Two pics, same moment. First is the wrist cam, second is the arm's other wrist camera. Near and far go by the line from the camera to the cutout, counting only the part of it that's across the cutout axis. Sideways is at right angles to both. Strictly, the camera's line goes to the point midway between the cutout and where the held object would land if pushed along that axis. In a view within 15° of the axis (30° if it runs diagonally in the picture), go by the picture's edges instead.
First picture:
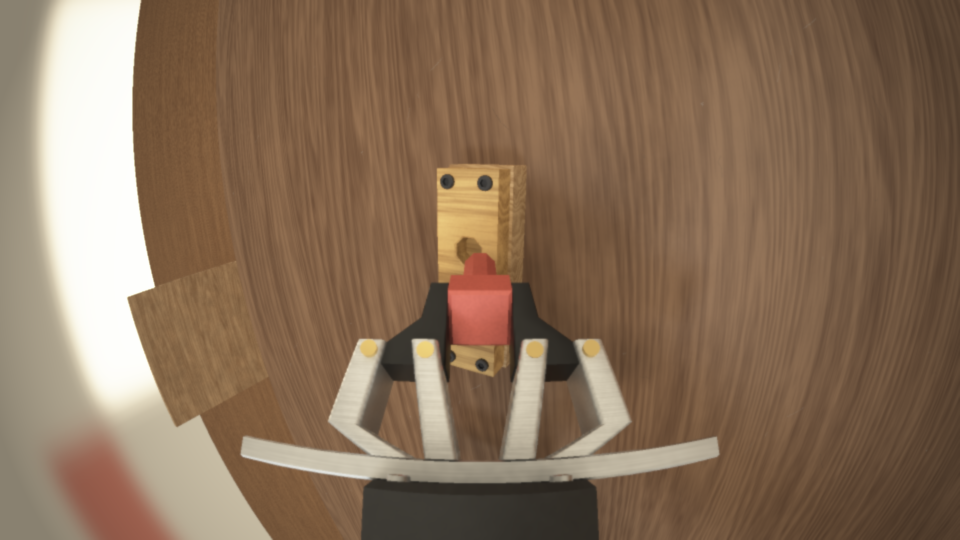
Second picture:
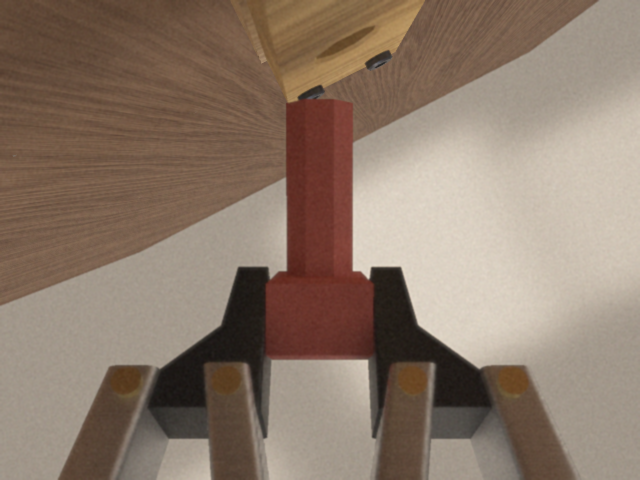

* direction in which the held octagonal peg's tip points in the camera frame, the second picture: [0.00, -1.00, -0.03]
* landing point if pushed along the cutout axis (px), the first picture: (488, 262)
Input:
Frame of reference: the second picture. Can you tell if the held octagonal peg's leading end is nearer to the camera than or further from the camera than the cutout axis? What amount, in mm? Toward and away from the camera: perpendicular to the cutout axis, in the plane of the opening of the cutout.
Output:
4.2 mm nearer
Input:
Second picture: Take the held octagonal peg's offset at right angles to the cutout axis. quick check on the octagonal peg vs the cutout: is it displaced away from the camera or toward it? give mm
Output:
toward the camera, 4.2 mm
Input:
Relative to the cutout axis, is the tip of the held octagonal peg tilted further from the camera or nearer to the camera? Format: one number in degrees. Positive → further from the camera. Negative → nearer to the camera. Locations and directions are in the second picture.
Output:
6.7
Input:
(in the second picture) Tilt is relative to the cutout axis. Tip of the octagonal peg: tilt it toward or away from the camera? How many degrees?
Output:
Toward, 6.7°
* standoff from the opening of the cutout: 7.9 mm
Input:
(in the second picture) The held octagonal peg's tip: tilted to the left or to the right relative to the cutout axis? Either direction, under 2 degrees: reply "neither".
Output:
right
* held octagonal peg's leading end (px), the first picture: (480, 267)
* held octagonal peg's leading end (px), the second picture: (319, 105)
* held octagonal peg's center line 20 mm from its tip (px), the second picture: (319, 217)
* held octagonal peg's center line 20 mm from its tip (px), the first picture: (480, 287)
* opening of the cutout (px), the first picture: (467, 252)
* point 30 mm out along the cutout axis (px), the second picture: (419, 192)
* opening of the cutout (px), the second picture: (347, 44)
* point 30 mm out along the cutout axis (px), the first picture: (427, 270)
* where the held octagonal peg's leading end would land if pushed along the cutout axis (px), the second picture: (299, 65)
